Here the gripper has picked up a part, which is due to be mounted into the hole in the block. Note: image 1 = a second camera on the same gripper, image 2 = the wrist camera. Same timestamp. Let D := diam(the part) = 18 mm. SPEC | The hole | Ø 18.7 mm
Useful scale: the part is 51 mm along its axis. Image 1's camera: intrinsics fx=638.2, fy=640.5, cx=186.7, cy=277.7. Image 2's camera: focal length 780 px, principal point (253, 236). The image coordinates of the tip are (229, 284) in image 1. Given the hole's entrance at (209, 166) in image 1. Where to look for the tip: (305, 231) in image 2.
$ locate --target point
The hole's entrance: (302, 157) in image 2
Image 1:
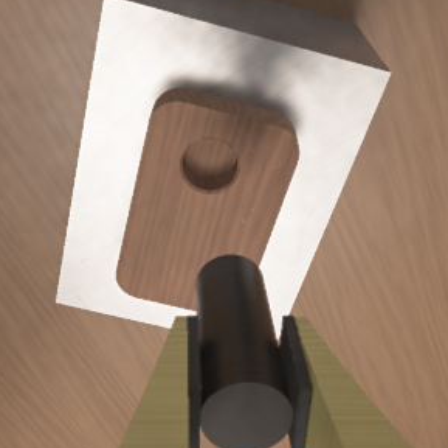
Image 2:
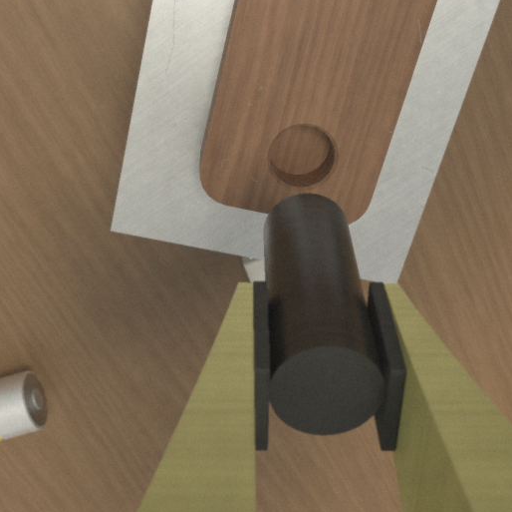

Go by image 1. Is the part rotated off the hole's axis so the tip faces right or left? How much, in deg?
3 deg left
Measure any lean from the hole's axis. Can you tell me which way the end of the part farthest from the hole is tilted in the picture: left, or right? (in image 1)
Right
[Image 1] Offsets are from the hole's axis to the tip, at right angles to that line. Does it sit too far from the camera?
Yes.
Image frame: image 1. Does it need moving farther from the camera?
No.
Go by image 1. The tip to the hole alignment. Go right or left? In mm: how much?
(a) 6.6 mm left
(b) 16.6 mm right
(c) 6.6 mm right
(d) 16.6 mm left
a
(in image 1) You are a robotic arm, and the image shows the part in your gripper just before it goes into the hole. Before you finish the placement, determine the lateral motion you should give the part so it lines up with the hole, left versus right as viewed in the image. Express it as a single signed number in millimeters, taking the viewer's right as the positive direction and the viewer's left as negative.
-6.6 mm
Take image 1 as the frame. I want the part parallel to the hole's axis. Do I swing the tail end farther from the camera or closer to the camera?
Farther
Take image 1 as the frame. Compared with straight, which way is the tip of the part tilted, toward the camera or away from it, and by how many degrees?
Away from the camera, 4°
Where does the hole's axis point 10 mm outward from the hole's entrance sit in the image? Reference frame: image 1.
(209, 179)
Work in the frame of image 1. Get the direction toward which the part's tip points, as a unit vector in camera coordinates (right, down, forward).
[0.00, -0.50, 0.87]
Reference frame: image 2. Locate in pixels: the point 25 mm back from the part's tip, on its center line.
(314, 298)
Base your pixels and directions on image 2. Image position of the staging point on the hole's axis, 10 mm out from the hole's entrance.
(307, 170)
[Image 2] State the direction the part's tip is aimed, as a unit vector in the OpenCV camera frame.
[0.00, -0.50, 0.87]
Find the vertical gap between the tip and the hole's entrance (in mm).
61.0
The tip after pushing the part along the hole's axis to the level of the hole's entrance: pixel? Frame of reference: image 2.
(280, 138)
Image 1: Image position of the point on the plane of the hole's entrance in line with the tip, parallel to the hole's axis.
(229, 182)
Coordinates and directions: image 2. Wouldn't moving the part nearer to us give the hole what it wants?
No
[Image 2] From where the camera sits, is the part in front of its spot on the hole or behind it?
in front
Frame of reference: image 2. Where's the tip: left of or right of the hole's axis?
Left
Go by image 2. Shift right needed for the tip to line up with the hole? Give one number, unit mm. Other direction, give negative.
4.6
